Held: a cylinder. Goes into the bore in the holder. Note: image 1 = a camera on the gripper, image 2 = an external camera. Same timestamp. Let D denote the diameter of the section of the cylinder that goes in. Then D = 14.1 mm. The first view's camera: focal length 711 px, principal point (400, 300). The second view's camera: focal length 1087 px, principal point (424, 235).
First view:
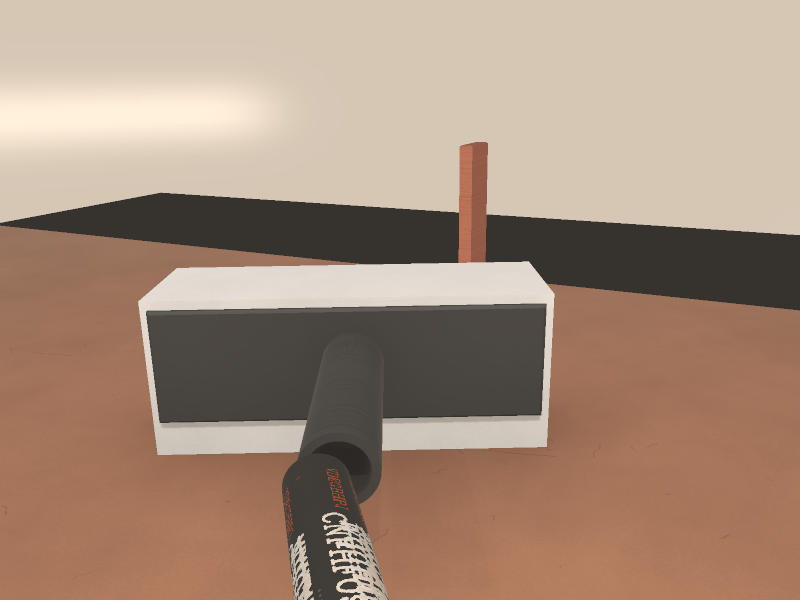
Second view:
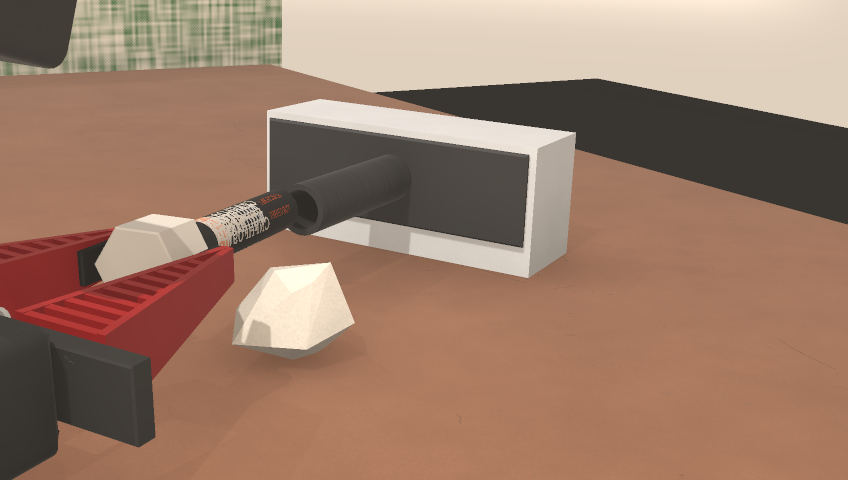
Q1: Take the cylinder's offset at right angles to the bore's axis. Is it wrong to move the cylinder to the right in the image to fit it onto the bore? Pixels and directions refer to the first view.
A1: No

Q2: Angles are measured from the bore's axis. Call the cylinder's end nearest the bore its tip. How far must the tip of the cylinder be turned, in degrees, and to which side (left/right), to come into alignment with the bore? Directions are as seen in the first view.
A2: 11 degrees, right

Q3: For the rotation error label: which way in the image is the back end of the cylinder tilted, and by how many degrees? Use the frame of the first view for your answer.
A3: Right, 11°

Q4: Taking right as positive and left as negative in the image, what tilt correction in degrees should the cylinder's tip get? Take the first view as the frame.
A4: 11°

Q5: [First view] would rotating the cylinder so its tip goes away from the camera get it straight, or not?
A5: no

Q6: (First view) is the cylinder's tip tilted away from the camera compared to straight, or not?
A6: yes
